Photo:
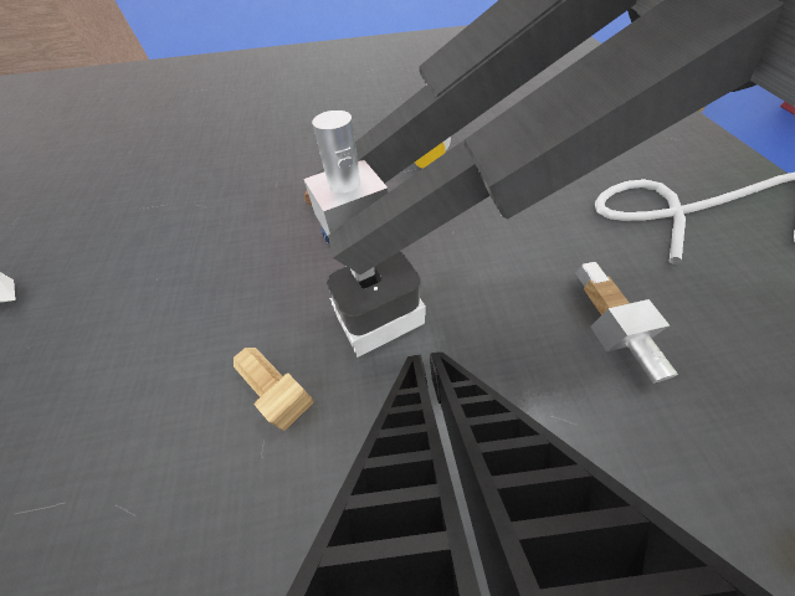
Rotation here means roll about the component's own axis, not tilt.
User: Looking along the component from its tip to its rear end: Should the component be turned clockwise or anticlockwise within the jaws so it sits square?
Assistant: Anticlockwise

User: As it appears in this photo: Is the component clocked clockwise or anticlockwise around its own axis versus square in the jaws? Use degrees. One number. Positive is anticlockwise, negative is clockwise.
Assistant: +14

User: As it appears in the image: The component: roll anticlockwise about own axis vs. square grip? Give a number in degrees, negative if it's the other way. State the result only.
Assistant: +14

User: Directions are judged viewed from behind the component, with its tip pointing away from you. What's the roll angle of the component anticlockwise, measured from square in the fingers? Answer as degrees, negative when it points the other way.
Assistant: +14
